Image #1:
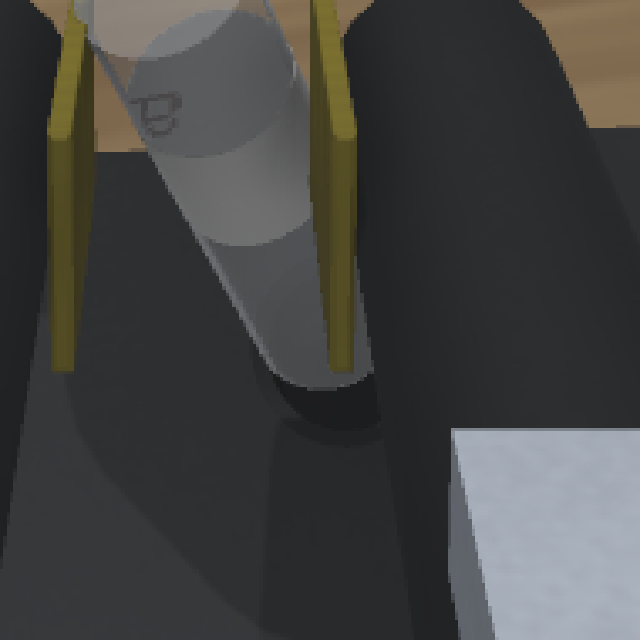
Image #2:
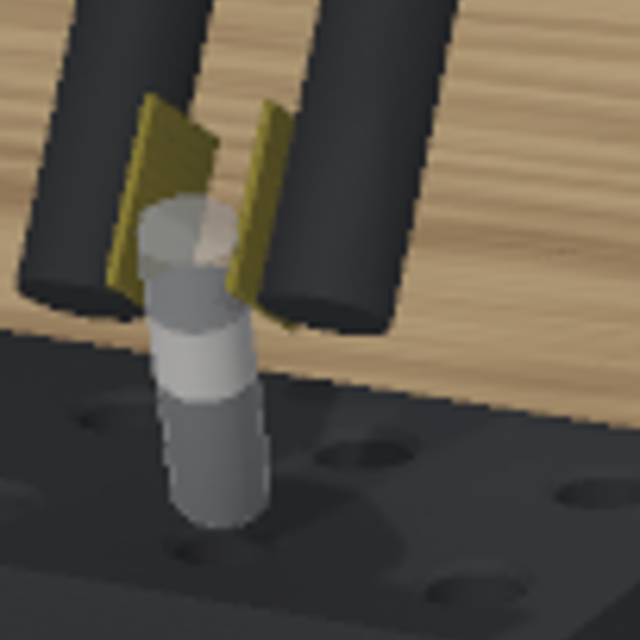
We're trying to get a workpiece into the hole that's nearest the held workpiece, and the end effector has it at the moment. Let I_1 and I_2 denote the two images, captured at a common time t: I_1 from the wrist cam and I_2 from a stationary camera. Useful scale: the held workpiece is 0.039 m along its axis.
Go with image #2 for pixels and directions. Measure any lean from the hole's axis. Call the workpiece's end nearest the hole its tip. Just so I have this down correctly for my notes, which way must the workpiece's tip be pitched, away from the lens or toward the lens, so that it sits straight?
Toward
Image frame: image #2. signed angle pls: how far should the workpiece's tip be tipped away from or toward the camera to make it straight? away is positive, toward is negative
-24°
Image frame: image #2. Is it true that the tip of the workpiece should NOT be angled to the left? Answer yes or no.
no
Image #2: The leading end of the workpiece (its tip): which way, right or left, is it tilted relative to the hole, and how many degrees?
Right, 2°
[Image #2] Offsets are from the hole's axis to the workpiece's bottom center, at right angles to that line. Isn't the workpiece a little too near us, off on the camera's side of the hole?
Yes
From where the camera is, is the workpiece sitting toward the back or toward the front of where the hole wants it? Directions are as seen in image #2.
front
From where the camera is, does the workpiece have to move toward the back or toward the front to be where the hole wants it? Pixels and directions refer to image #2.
back
